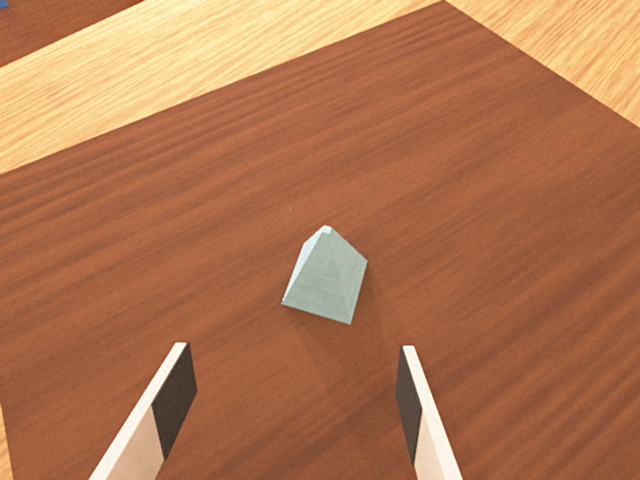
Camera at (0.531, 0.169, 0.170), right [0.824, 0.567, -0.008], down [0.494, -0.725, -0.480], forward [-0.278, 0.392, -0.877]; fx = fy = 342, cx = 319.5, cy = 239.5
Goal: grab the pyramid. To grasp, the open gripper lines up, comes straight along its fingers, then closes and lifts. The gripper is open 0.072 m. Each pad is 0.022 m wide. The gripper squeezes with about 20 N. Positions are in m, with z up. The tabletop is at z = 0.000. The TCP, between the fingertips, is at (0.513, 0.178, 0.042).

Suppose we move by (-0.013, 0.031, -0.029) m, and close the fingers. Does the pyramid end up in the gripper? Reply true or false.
false

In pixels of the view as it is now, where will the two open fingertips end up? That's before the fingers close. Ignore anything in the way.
(240, 304) and (392, 305)

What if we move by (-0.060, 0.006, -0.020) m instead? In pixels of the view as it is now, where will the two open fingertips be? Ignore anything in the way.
(123, 284) and (279, 286)
